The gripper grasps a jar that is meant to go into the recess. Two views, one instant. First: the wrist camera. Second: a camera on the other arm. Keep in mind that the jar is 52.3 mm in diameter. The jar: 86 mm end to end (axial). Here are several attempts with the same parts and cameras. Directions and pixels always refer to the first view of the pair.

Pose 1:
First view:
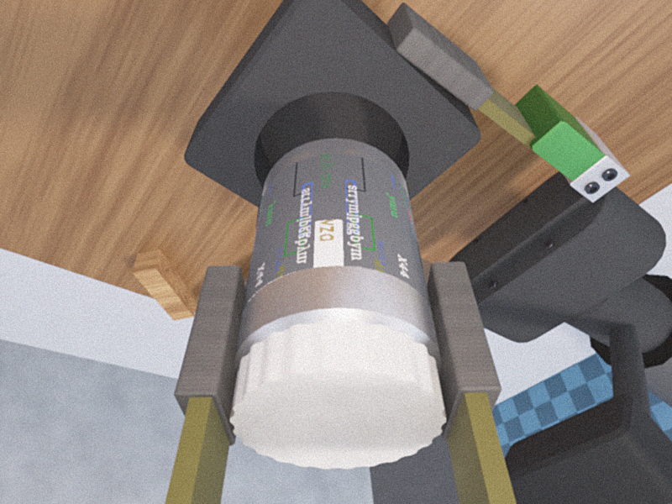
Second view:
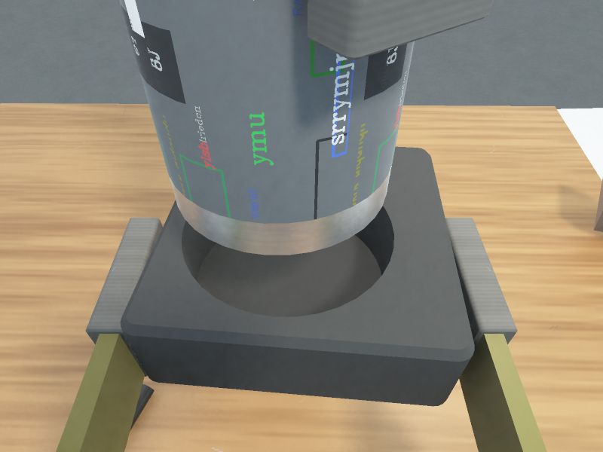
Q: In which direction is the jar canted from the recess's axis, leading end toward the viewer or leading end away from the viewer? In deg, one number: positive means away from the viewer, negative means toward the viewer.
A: -0.3
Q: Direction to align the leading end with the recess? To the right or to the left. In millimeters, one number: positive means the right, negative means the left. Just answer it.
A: -1.1
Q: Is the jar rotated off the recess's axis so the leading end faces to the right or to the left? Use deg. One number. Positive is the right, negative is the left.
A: 0.1

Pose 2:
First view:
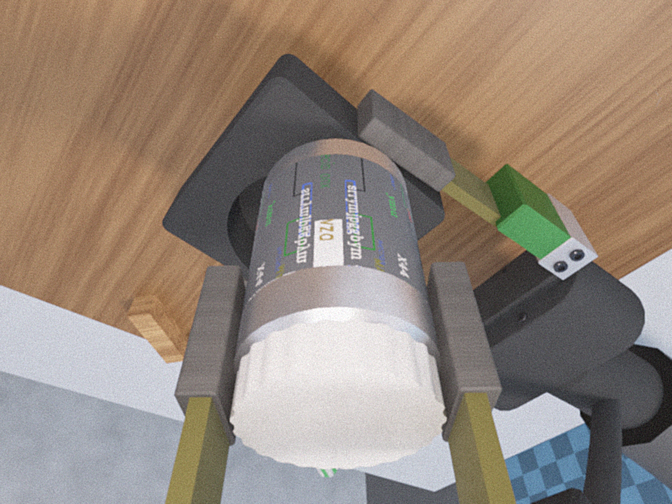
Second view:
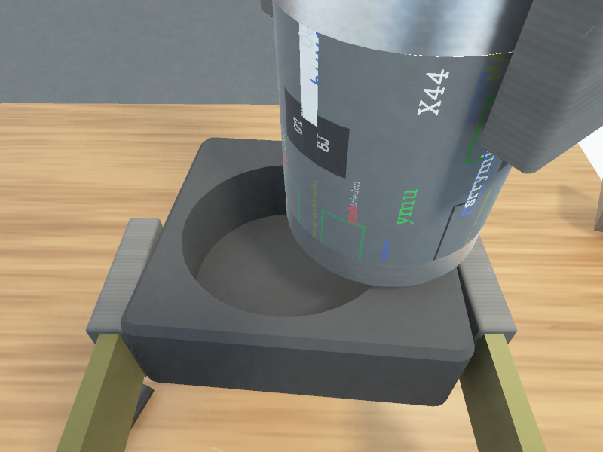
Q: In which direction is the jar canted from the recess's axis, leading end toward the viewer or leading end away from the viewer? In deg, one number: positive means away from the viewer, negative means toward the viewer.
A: -3.5
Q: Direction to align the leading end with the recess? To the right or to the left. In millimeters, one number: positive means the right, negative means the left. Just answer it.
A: -10.7
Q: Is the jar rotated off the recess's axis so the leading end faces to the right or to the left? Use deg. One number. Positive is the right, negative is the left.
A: -4.1

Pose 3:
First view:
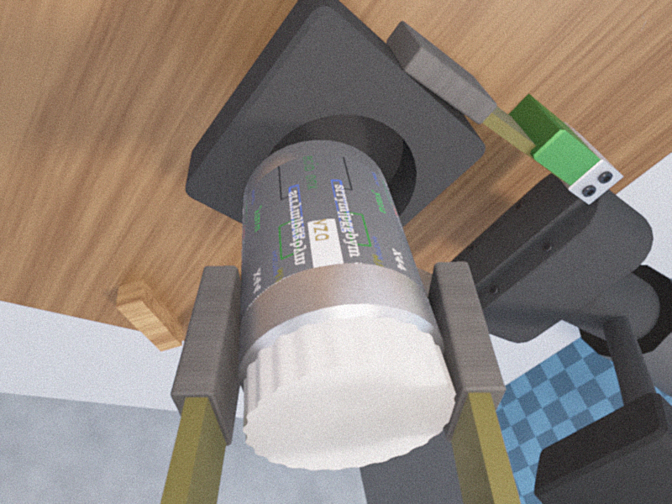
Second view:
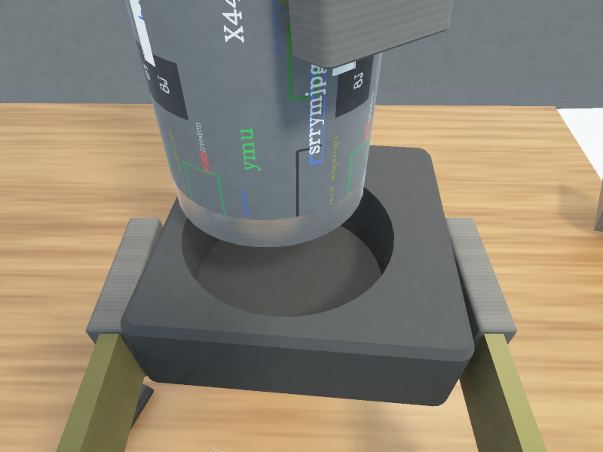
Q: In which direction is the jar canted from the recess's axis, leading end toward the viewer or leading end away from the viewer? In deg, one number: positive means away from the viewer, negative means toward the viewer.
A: 0.0
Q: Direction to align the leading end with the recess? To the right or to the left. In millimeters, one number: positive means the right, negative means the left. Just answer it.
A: 9.5
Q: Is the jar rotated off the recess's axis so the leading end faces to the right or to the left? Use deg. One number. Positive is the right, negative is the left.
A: 0.0

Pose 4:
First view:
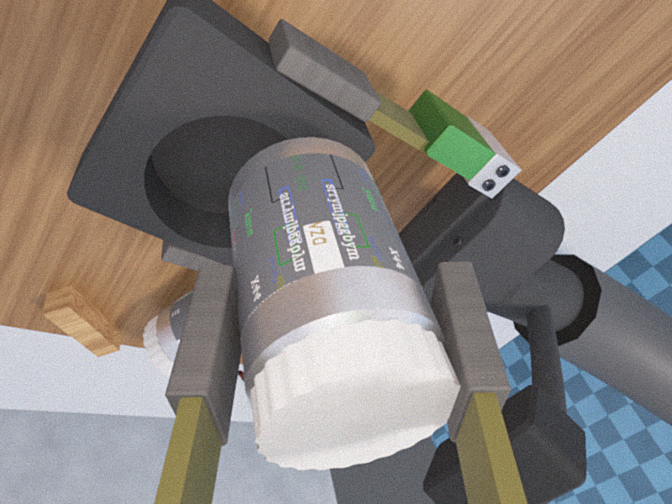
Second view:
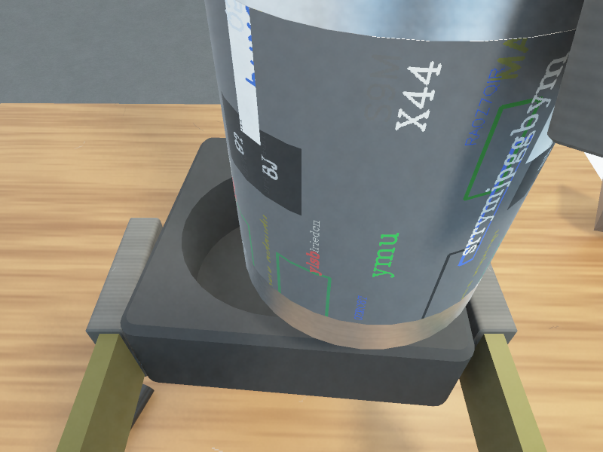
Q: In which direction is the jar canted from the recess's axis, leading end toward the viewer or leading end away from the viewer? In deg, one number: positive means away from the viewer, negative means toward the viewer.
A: -1.7
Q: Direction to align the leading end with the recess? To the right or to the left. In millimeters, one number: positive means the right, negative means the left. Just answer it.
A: -26.0
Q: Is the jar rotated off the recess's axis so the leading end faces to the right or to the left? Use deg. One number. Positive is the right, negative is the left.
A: -2.3

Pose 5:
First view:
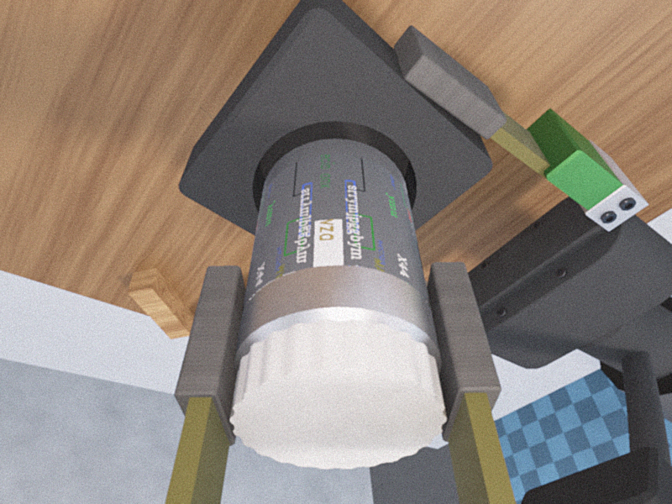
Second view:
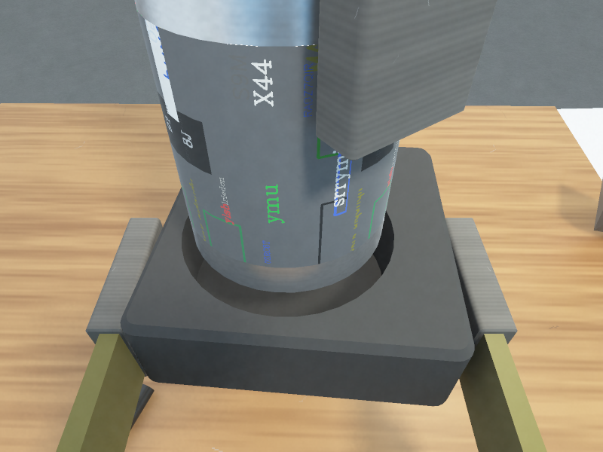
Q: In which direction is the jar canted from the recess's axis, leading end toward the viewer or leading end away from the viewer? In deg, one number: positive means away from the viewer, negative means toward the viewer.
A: 0.0
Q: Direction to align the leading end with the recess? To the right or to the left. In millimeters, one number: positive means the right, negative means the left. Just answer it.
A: 0.0
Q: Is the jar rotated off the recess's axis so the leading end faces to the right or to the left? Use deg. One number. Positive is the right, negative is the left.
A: 0.0
